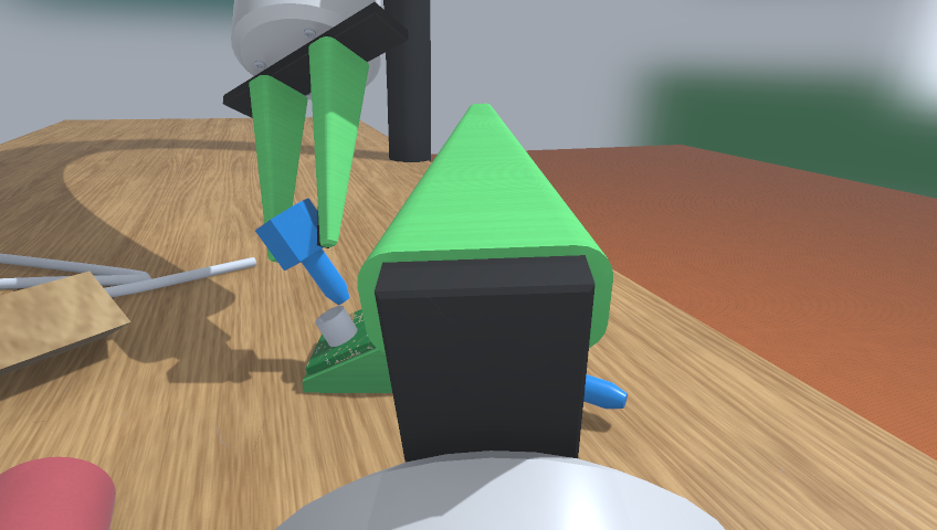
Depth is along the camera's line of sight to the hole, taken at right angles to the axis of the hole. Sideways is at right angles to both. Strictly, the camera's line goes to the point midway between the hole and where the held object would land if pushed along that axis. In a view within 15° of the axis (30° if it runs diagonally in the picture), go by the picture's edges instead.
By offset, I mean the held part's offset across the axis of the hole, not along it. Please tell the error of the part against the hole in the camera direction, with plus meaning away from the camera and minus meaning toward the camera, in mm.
+4.3 mm

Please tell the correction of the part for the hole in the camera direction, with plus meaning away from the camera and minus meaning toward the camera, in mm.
-4.3 mm

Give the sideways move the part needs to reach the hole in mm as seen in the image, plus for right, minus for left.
-8.0 mm

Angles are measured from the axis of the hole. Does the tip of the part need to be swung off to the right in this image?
No.

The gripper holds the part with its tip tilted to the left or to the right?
The tip is tilted to the right.

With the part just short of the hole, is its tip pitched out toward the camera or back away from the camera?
Out toward the camera

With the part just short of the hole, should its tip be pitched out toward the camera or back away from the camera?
Back away from the camera
